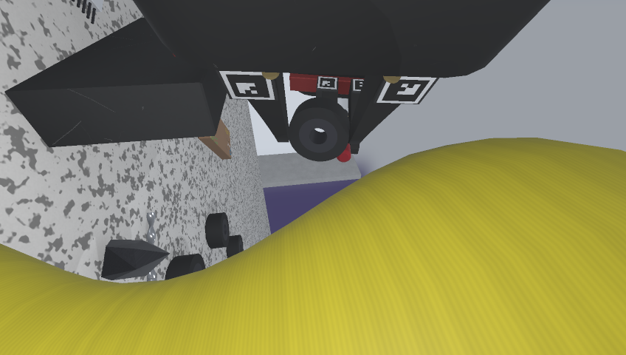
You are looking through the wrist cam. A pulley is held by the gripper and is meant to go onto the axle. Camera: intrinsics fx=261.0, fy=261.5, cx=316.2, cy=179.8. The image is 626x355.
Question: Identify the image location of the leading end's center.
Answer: (320, 124)
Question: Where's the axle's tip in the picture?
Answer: (343, 157)
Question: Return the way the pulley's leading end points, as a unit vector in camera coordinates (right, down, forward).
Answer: [0.12, -0.64, 0.76]
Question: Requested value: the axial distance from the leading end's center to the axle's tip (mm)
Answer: 3.7 mm
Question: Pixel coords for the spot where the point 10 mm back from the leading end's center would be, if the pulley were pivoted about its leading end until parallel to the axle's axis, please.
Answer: (320, 132)
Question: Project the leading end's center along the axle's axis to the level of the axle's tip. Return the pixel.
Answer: (321, 121)
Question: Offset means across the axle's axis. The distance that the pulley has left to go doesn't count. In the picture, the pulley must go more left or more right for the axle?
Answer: More right
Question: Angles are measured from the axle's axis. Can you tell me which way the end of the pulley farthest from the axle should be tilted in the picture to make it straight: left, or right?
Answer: Right
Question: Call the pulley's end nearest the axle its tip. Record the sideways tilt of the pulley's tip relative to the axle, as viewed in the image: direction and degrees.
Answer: Right, 4.1°
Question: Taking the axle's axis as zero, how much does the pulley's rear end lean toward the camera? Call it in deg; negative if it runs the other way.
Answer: -3.1
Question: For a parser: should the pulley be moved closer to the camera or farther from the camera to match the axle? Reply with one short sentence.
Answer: It should be moved farther from the camera.
